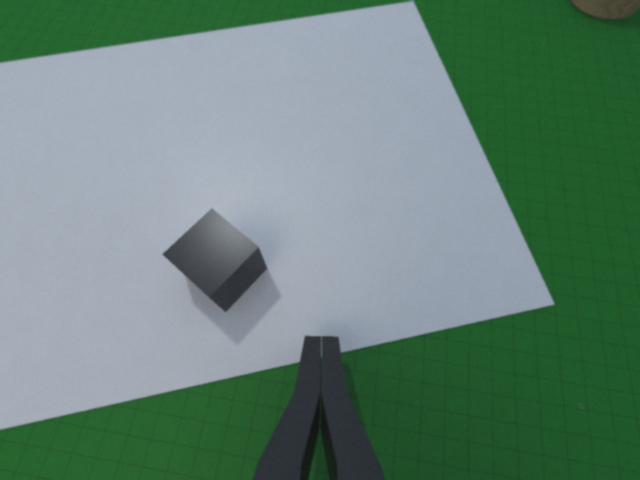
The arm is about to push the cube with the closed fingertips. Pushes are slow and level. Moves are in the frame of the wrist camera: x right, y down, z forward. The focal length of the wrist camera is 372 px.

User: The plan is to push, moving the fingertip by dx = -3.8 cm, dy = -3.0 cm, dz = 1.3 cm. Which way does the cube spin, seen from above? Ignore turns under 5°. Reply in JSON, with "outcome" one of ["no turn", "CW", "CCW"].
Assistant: {"outcome": "no turn"}

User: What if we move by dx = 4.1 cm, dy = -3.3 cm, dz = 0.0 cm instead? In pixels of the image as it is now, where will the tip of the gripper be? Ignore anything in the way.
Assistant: (421, 271)

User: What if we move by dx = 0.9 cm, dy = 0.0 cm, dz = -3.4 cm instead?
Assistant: (351, 385)
